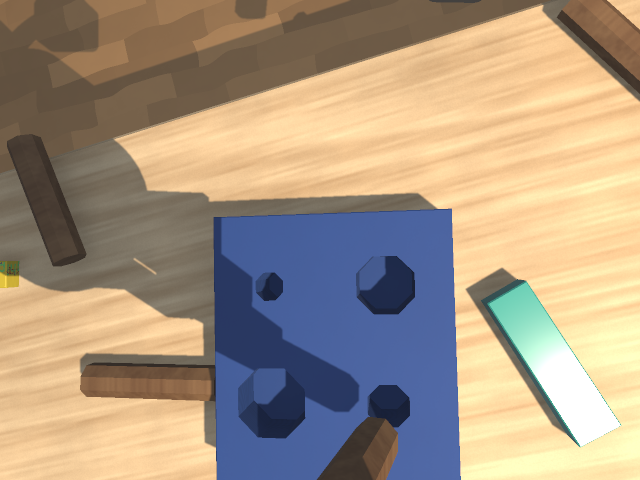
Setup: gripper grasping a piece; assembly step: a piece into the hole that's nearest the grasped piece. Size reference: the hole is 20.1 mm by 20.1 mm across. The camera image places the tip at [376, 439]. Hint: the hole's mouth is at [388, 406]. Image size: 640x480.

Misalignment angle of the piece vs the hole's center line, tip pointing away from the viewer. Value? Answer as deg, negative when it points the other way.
2
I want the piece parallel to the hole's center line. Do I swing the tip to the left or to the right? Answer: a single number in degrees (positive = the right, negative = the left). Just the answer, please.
-10
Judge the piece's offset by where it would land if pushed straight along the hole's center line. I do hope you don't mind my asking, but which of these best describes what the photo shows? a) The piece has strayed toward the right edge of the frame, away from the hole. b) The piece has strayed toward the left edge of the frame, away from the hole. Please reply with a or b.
b
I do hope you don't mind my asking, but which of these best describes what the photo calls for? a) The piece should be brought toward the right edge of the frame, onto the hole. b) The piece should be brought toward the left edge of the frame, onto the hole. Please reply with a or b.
a
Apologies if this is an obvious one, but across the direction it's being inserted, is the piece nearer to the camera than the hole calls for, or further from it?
further
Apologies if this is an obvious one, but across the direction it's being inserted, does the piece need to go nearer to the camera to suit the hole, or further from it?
nearer
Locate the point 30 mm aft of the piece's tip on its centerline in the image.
[359, 468]
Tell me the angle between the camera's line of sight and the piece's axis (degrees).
22 degrees
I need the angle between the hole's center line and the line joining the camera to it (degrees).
18 degrees
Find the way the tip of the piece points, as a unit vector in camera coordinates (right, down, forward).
[0.32, 0.07, 0.95]
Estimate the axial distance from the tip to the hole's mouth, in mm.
30.2 mm
